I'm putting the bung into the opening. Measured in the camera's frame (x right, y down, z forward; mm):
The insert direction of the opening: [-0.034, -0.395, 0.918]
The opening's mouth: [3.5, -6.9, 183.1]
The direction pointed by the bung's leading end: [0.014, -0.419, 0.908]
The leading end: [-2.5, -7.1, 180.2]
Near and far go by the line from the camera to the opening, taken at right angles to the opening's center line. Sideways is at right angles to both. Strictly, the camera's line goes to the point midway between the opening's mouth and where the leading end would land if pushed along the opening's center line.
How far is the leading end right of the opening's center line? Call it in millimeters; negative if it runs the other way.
-6.0
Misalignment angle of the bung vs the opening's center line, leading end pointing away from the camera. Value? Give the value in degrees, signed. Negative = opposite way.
-1
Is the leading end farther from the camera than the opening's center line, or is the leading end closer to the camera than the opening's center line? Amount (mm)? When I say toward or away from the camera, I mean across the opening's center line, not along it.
1.9 mm closer
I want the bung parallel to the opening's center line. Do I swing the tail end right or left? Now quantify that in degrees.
3° right
